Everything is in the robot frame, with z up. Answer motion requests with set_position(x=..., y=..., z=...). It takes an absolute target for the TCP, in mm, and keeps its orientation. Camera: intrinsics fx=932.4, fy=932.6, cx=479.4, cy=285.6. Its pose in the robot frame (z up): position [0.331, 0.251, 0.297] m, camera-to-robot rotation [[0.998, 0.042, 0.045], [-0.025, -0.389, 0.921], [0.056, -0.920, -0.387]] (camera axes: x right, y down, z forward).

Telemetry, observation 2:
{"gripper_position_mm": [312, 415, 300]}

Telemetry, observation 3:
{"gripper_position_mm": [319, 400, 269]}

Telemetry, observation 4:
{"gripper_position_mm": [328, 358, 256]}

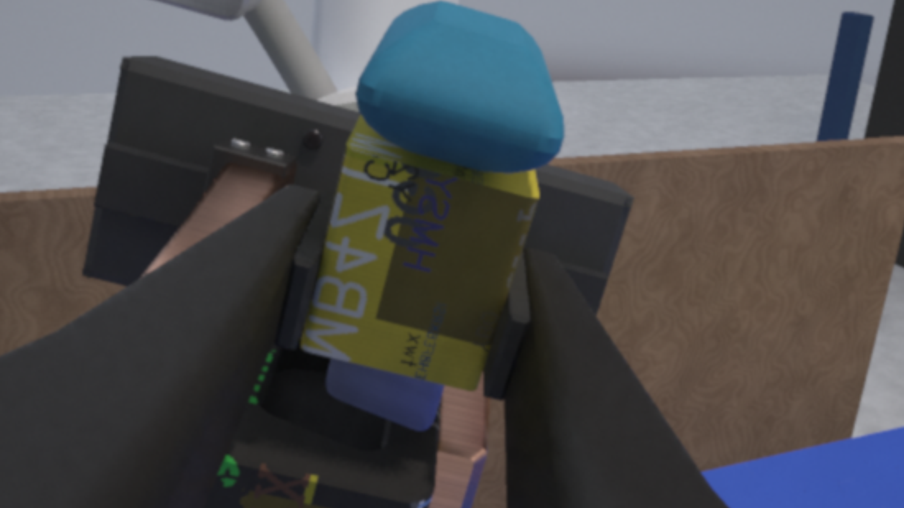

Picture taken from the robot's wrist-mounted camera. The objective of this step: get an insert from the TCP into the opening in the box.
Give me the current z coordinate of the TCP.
256
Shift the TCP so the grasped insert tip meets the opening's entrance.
set_position(x=321, y=360, z=254)
